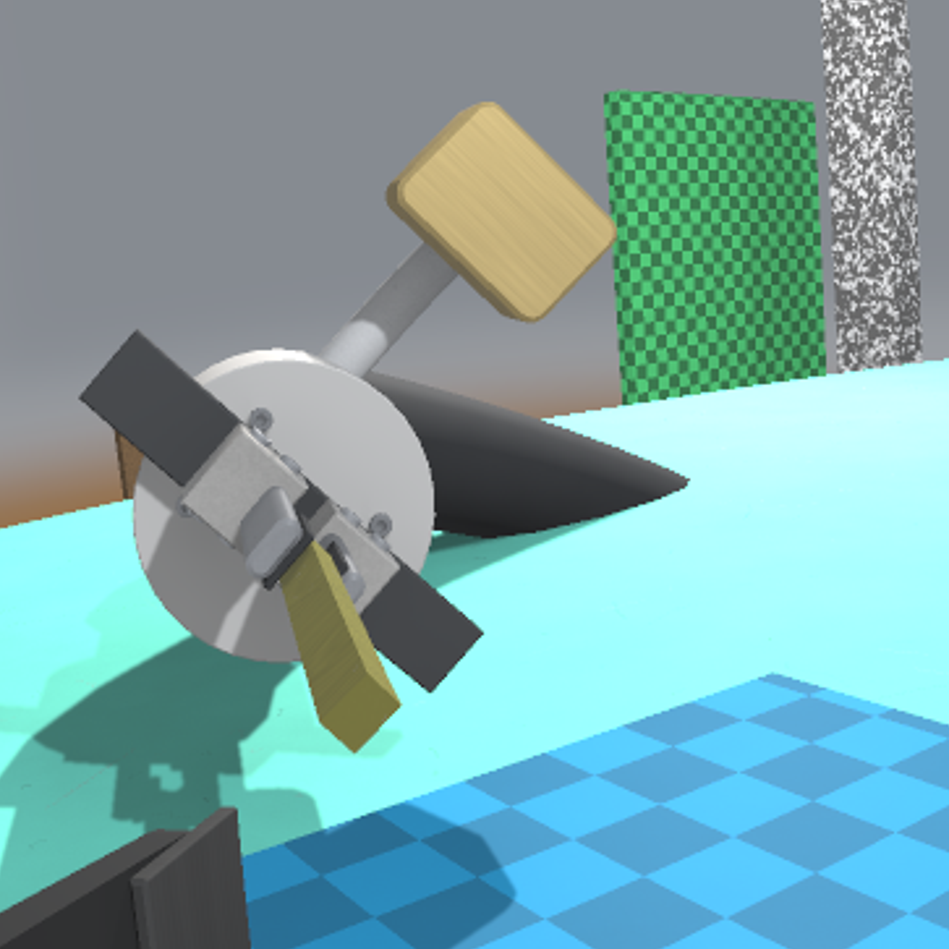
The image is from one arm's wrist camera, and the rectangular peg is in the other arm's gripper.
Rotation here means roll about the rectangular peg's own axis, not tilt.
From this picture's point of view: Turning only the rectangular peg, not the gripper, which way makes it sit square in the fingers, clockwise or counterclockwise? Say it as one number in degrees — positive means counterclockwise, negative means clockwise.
+4.1
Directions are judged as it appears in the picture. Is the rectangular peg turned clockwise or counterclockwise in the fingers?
Clockwise
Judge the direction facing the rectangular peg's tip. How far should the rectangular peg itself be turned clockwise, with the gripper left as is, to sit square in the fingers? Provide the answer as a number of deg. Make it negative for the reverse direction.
-4.1
